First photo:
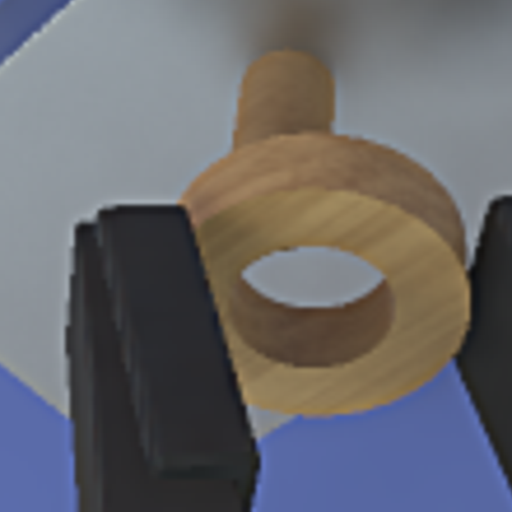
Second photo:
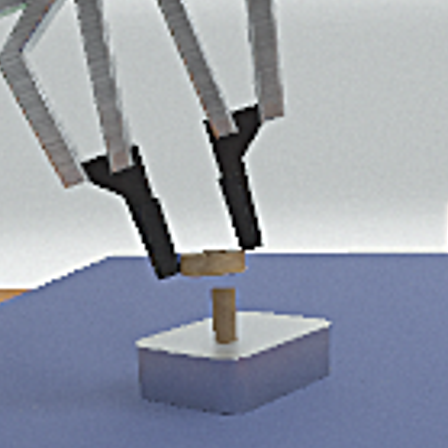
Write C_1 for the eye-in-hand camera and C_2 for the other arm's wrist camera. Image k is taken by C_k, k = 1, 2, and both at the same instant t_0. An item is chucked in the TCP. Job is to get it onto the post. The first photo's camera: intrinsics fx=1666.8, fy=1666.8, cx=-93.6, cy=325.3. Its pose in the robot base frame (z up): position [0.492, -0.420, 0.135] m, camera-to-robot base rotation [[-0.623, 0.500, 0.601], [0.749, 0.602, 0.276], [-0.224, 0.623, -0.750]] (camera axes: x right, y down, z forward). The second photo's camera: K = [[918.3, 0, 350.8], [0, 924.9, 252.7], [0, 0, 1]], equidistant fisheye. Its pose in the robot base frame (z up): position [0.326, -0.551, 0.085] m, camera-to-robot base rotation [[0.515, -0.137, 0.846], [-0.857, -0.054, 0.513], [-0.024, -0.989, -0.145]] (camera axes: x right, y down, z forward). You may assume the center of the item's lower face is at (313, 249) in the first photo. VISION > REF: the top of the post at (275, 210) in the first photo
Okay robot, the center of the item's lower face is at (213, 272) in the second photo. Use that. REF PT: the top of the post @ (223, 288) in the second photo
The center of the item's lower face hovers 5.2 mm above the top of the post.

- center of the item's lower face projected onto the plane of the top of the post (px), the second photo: (214, 289)

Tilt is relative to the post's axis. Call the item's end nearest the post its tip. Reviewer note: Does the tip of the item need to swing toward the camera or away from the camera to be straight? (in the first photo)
The tip needs to swing 4° away from the camera.

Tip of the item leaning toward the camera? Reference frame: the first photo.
Yes
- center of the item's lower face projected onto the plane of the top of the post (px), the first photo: (316, 206)
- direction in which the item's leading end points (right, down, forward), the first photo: [0.20, -0.67, 0.71]
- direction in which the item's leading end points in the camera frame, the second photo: [0.06, 0.99, 0.09]
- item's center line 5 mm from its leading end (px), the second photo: (212, 256)
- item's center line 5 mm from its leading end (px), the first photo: (311, 297)

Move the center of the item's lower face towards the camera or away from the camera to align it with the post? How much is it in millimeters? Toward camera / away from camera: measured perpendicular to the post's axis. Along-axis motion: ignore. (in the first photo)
0.6 mm away
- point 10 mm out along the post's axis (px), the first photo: (266, 294)
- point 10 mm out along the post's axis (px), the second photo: (221, 256)

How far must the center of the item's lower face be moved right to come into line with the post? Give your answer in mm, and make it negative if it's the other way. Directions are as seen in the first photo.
-2.8

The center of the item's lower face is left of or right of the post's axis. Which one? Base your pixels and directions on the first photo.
right

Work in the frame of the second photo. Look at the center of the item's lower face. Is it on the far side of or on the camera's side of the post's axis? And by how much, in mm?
0.8 mm to the camera's side

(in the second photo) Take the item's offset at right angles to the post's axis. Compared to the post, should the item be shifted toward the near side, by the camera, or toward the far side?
Toward the far side, 0.8 mm.
